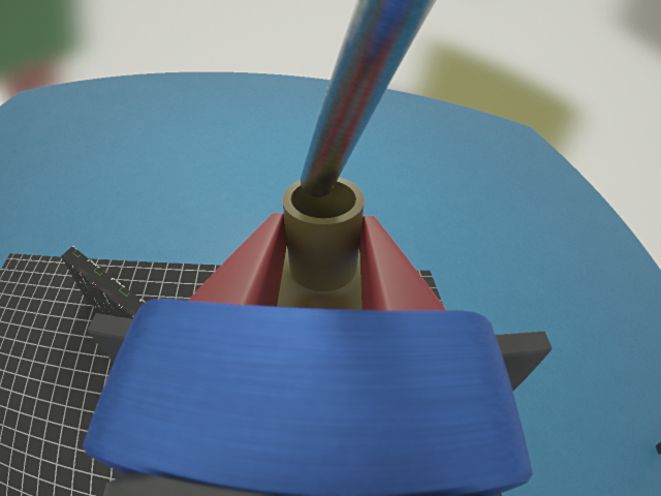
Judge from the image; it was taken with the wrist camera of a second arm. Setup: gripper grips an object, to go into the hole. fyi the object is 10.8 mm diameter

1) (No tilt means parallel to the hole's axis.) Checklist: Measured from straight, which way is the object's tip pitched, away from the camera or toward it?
The tip is pitched 30° away from the camera.
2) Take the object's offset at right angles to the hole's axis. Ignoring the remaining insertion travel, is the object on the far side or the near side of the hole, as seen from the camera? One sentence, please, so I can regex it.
It is on the far side.
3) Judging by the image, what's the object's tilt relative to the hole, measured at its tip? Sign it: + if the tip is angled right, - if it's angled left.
-10°
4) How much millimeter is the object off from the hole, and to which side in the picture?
2.0 mm to the left
